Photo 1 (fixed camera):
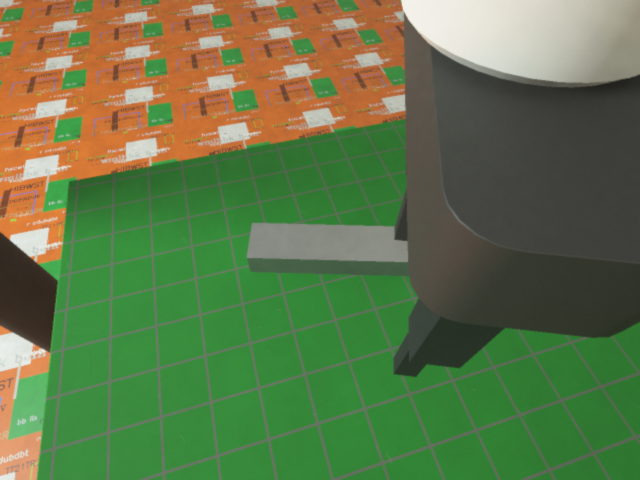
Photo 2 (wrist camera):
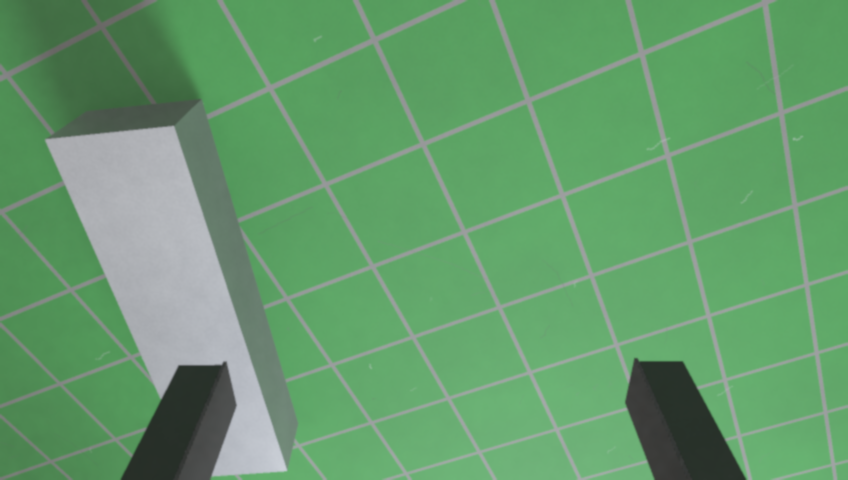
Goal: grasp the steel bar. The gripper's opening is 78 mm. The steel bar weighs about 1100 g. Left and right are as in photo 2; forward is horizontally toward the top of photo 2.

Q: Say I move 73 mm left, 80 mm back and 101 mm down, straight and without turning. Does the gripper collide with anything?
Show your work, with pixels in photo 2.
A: Path of the gripper's tip: (430, 382) to (248, 353)
Height above the table: 101 mm to 0 mm
After 112 mm, a finger hits the steel bar at (166, 370).
Answer: Yes.
